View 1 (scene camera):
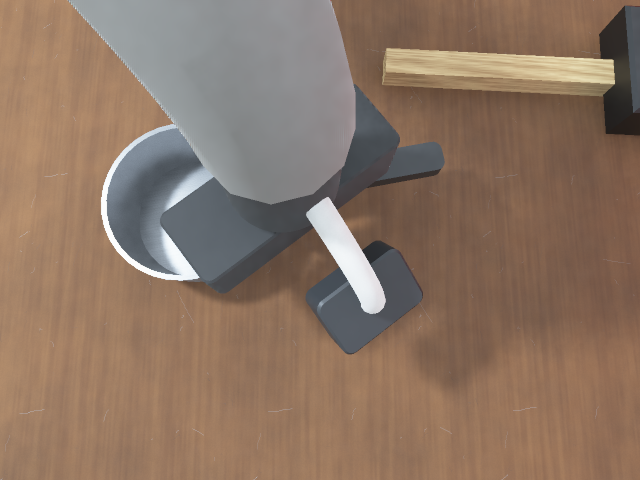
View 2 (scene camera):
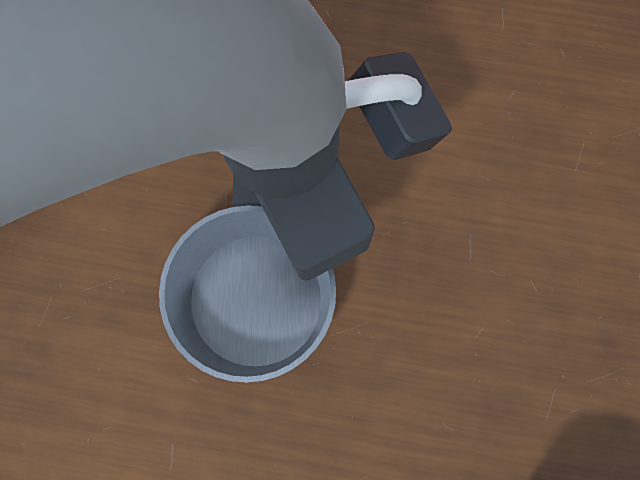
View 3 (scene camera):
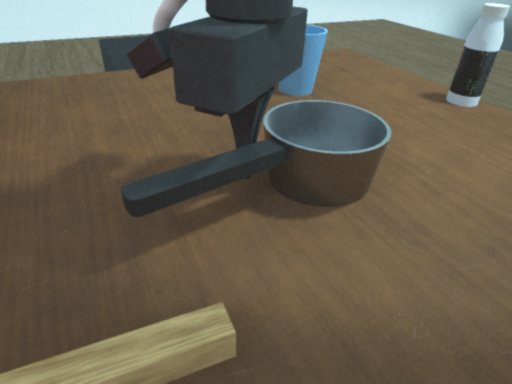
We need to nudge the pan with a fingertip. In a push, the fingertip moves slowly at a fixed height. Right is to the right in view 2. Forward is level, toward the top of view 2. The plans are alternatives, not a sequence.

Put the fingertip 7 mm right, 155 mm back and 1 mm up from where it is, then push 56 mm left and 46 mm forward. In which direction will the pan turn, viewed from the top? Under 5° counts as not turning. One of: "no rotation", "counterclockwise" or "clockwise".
clockwise

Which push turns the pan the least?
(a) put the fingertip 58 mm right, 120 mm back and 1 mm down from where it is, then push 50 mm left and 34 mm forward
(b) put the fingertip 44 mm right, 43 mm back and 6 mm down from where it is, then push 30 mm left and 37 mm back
(a)

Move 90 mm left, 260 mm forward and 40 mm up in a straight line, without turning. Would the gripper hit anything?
Yes

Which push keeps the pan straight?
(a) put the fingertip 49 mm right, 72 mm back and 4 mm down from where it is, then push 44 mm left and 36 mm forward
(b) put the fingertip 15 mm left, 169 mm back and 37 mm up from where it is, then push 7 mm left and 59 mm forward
(b)

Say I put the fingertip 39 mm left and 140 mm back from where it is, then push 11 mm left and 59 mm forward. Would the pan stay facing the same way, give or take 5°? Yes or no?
No

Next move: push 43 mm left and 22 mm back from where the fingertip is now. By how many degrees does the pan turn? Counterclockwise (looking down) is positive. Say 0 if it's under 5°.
25

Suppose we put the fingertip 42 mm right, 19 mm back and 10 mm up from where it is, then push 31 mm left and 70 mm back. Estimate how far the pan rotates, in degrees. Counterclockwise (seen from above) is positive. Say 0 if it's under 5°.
-37
